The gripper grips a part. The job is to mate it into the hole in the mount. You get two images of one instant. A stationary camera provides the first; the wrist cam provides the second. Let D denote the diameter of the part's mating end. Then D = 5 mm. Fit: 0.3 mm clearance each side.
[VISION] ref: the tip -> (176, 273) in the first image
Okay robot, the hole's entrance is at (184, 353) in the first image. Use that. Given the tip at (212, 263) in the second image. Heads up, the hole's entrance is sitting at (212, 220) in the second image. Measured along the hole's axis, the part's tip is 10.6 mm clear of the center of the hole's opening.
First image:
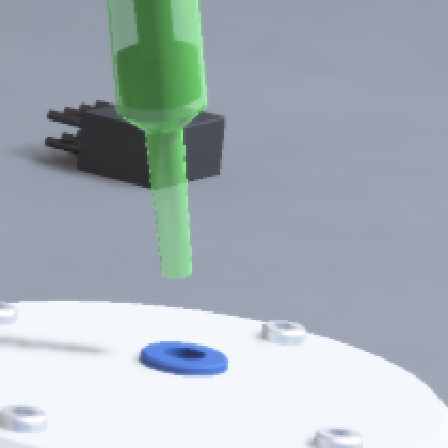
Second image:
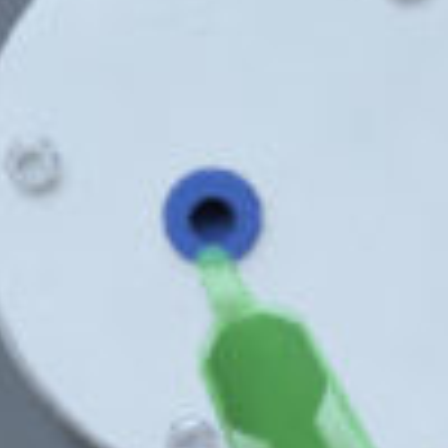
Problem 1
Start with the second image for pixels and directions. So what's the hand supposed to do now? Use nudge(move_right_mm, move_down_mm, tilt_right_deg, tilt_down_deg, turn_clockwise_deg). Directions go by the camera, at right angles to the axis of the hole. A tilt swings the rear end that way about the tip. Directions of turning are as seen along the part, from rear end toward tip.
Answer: nudge(0.0, -2.3, -11, -7, 0)
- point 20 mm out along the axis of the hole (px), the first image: (200, 207)
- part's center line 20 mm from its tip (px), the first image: (164, 131)
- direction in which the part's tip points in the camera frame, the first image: [0.09, 0.94, 0.32]
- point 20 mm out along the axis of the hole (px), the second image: (213, 267)
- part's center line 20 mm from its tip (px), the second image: (249, 341)
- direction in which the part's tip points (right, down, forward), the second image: [-0.20, -0.45, 0.87]
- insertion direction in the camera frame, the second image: [-0.02, -0.33, 0.94]
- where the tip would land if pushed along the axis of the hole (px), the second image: (212, 238)
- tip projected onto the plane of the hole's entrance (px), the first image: (168, 350)
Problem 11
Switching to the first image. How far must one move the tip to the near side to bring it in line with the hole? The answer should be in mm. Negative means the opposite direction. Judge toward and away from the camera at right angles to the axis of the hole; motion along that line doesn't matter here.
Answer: 0.8
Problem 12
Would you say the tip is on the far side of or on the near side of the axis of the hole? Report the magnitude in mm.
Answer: 0.8 mm to the far side
